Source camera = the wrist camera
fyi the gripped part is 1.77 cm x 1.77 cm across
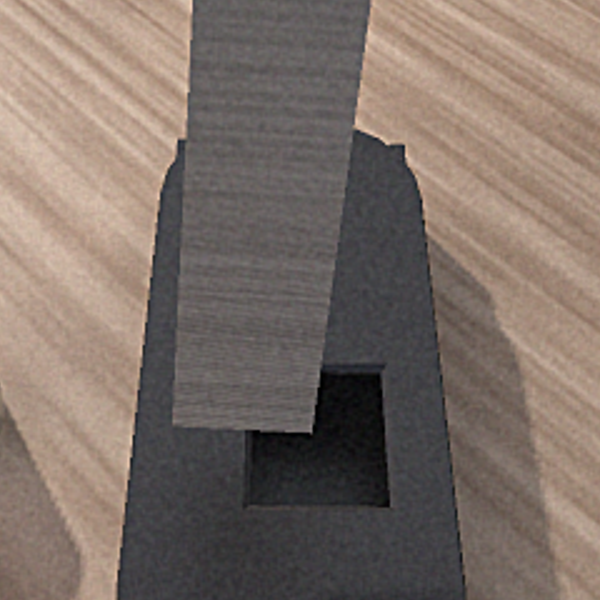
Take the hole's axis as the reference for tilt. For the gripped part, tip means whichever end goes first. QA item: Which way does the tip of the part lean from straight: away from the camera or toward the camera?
The tip leans 11° toward the camera.
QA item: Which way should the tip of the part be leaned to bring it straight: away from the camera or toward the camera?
The tip should be leaned 11° away from the camera.
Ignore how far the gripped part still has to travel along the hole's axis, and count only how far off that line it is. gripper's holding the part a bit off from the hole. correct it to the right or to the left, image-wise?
to the right
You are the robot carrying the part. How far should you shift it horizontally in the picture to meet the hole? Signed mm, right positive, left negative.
+11.1 mm
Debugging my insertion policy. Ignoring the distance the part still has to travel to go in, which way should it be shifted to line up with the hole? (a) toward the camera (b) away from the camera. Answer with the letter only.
b
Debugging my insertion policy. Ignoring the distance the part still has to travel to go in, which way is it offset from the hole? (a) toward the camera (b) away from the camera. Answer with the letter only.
a
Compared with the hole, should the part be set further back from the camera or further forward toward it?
Further back
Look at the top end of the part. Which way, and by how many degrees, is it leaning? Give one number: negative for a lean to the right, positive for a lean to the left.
-2°
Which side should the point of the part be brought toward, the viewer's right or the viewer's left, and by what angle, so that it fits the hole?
The viewer's right, 2°
